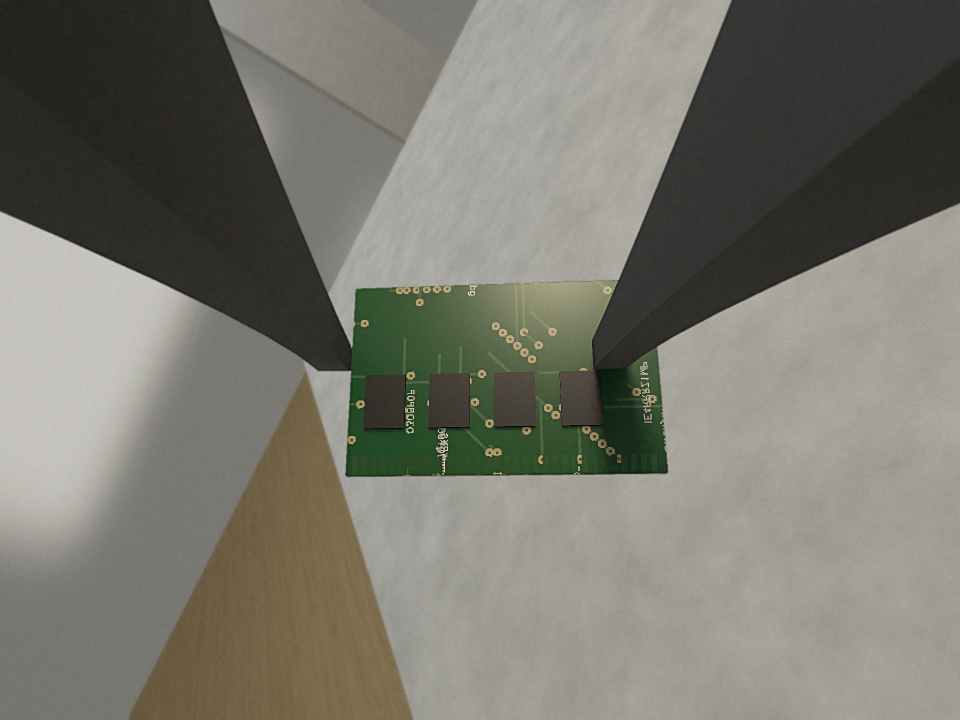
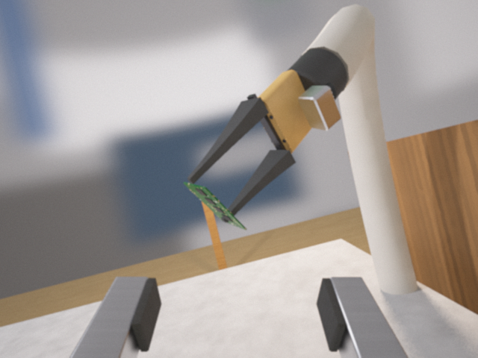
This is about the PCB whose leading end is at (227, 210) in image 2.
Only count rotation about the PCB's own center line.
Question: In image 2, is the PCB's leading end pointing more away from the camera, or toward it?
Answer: toward
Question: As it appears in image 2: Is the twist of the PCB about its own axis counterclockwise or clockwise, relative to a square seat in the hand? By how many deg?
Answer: 5 degrees counterclockwise
